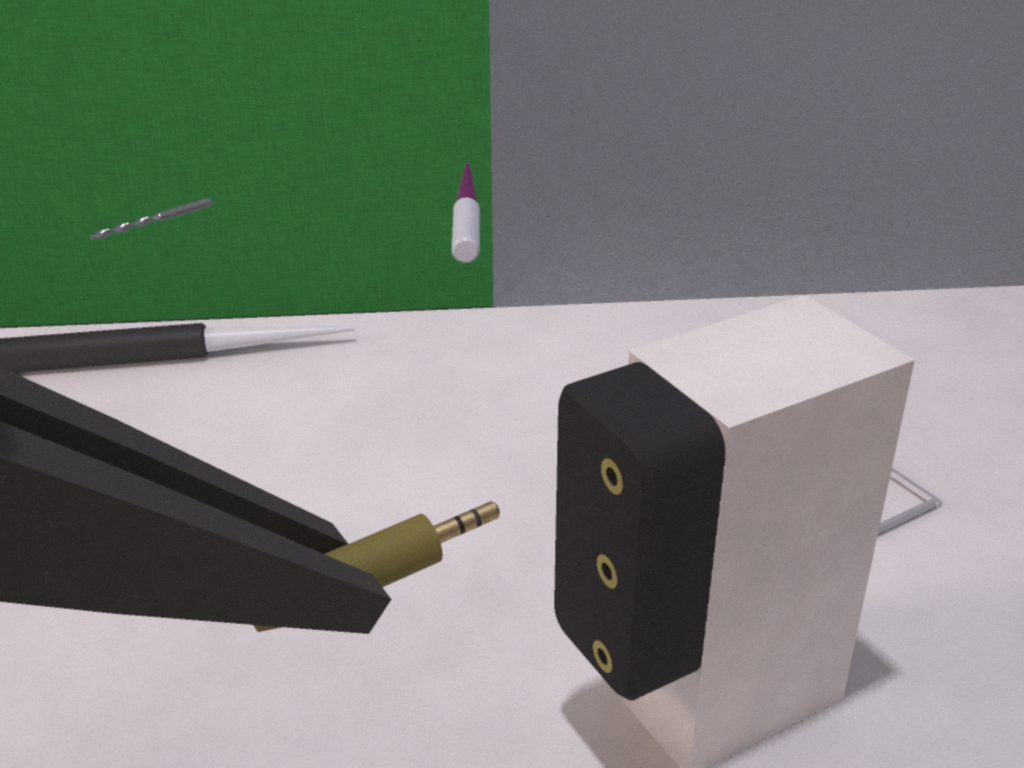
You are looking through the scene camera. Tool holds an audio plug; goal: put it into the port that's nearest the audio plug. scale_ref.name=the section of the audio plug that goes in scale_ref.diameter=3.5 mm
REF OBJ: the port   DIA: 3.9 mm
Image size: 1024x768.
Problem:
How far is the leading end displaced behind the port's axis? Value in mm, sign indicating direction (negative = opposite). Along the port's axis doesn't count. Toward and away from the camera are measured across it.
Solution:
2.1

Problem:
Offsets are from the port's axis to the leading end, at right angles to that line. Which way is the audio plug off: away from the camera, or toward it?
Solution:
away

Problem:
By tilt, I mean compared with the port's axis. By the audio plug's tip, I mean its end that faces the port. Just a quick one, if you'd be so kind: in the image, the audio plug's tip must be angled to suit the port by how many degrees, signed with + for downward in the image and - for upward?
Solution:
+3°

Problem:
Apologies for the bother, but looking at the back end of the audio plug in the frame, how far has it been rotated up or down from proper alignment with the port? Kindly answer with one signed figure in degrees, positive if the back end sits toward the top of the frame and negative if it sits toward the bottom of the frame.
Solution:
-3°
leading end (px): [496, 508]
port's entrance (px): [611, 476]
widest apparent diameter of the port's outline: 20 px
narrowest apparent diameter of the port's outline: 10 px
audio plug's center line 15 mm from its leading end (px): [425, 539]
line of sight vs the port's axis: 62 degrees
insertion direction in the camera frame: [0.87, -0.27, 0.41]
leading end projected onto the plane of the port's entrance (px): [603, 469]
